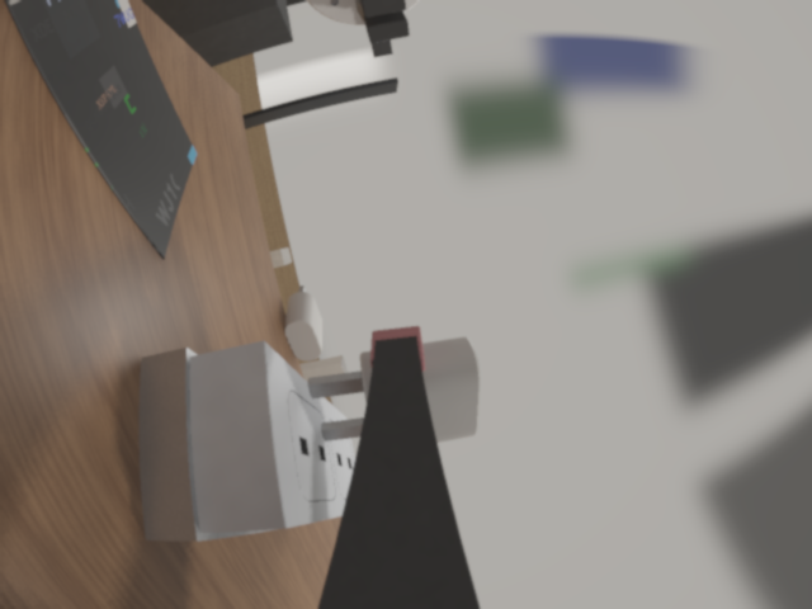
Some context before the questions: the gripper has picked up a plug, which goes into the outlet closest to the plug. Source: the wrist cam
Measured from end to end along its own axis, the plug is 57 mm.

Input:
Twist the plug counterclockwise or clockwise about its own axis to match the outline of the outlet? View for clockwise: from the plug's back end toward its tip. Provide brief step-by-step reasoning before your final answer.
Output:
Across its tip, its midline runs from (307, 381) to (324, 437)
Matched to the outlet, that would run from (307, 402) to (323, 419)
So it's rolled about 34° clockwise
So: counterclockwise
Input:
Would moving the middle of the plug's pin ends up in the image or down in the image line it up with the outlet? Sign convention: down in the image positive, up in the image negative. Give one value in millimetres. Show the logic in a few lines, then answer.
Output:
Tip at (316, 411), outlet at (314, 450)
Gap along the axis ≈ 2.5 mm
Pushed straight in, it lands at (309, 412)
Its miss has a component of 37.8 px up in the image
Scale that way ≈ 2.8 px/mm
Offset = 37.8 / 2.8 = 13.5 mm
So: 13.5
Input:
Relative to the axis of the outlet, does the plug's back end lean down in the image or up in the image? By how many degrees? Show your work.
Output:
Tip at (316, 411)
50 mm back along its center line: (453, 391)
If it were straight, that would be at (453, 382)
The difference has a component of 8.5 px down in the image
At about 2.76 px/mm, that's 8.5 / 2.76 = 3.1 mm
Its back end leans asin(3.1 / 50) = 4° that way, so its tip points up in the image
So: 4° down
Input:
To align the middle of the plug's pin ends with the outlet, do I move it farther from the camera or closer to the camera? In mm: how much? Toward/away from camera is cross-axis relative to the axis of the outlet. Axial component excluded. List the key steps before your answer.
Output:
Tip at (316, 411), outlet at (314, 450)
Gap along the axis ≈ 2.5 mm
Pushed straight in, it lands at (309, 412)
Its miss has a component of 3.2 px farther from the camera
Scale that way ≈ 0.73 px/mm
Offset = 3.2 / 0.73 = 4.4 mm
So: 4.4 mm closer
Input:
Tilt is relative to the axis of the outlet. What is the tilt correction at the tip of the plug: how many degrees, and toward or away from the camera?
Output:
5° away from the camera
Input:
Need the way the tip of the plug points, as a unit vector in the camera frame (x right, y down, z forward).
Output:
[-0.99, 0.14, -0.08]
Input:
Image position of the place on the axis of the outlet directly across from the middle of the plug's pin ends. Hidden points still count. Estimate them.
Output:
(320, 449)
